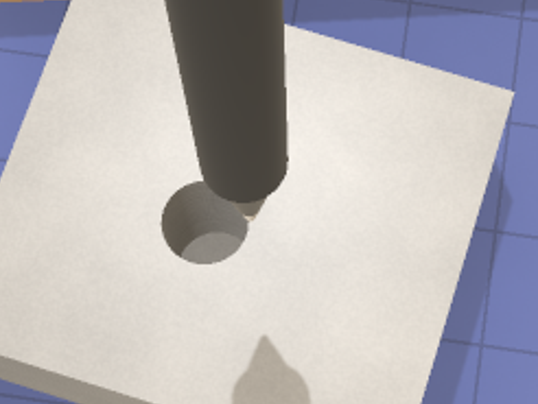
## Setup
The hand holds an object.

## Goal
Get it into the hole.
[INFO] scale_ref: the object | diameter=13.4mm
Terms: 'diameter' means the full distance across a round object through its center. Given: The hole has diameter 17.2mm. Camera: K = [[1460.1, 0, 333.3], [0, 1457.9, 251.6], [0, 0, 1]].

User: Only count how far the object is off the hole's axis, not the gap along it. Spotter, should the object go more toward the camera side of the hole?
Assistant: No
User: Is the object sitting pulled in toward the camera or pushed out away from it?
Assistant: Pulled in toward the camera, 12.0 mm.
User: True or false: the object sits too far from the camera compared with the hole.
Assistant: False
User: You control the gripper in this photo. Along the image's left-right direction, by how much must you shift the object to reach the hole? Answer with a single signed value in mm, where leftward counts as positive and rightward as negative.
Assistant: +8.3 mm
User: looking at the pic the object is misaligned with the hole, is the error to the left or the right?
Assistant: to the right
